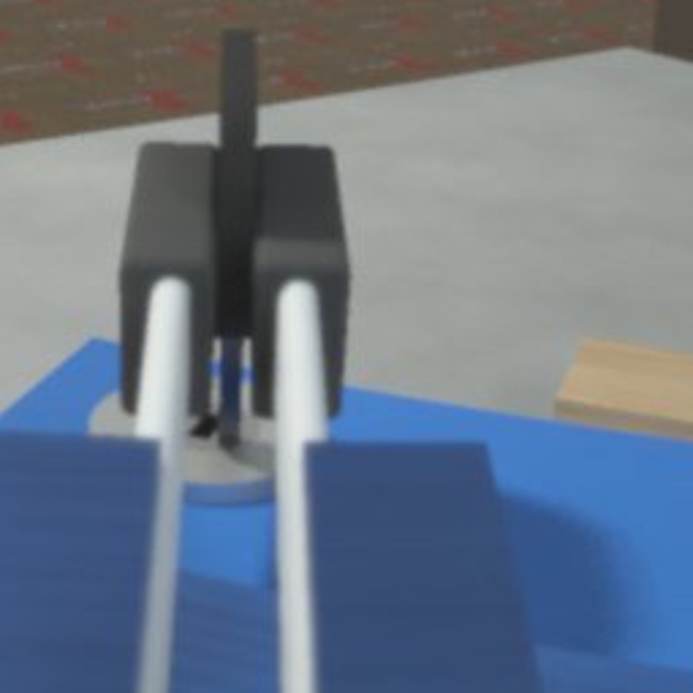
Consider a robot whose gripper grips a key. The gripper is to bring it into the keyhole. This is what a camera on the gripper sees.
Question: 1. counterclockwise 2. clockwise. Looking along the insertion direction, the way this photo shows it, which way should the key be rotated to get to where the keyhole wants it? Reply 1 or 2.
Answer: 2
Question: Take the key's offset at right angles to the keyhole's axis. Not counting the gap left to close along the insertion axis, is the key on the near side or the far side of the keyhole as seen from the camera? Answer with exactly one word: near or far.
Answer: near
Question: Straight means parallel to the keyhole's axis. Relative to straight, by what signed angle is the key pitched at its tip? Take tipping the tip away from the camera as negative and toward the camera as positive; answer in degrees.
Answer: -8.1°
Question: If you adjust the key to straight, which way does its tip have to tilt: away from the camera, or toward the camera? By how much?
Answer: Toward the camera, 8.1 degrees
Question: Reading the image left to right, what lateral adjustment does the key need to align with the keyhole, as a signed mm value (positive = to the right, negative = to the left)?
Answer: -2.5 mm
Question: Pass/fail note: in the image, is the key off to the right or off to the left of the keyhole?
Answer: Off to the right
